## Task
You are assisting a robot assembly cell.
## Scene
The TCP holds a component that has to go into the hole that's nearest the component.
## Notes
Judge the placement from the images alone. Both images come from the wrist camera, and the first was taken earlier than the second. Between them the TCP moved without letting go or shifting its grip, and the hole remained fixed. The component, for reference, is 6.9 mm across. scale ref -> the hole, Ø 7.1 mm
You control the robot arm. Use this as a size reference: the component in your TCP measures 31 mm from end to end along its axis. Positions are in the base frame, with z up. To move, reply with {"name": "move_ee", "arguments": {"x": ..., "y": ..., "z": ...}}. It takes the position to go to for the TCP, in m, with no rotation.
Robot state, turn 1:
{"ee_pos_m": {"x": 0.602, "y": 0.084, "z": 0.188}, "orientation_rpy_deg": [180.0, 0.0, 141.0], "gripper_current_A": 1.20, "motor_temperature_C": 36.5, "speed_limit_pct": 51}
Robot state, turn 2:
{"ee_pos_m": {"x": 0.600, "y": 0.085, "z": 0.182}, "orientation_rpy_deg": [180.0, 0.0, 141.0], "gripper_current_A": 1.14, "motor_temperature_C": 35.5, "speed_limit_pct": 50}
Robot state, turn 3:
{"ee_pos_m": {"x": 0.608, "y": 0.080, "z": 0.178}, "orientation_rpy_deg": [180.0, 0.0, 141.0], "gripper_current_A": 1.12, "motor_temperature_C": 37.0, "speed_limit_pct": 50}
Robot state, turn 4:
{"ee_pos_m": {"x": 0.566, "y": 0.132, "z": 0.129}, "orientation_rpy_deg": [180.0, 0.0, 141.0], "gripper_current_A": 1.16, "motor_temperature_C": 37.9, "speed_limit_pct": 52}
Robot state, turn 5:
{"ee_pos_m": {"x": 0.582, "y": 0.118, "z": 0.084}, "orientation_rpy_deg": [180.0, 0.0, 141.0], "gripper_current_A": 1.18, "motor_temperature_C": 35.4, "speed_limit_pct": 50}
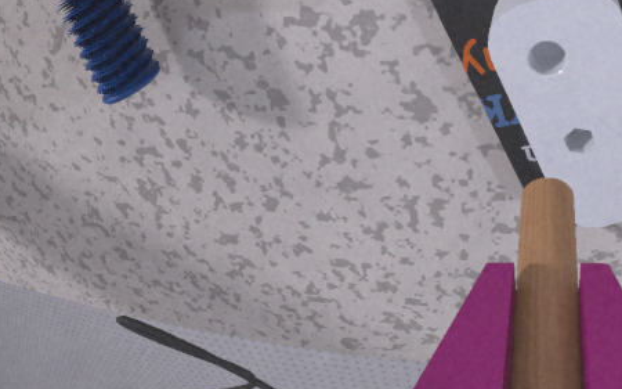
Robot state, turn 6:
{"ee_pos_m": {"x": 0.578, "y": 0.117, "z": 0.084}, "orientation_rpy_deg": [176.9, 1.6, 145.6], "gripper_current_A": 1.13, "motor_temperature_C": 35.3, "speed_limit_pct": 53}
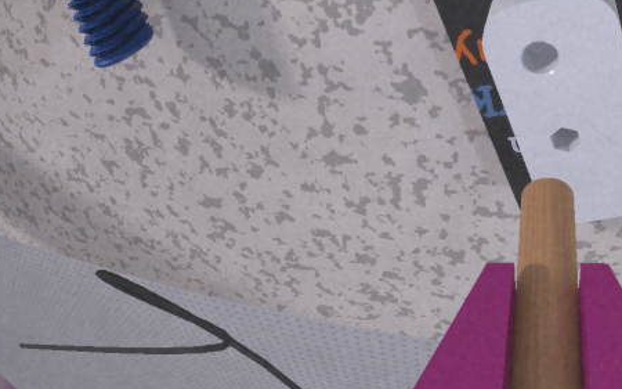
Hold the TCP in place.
{"name": "move_ee", "arguments": {"x": 0.578, "y": 0.117, "z": 0.084}}

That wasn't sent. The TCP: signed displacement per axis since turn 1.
{"x": -0.024, "y": 0.033, "z": -0.104}

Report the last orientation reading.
[176.9, 1.6, 145.6]
